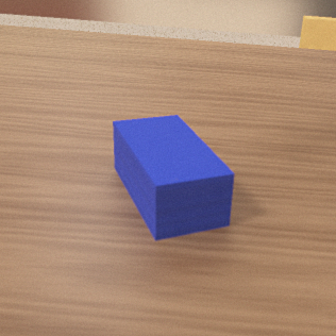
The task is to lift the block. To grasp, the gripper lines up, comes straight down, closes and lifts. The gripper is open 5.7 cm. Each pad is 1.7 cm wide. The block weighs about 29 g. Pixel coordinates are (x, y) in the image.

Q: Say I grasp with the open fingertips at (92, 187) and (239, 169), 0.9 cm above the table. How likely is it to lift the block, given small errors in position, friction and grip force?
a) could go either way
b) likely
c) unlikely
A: b
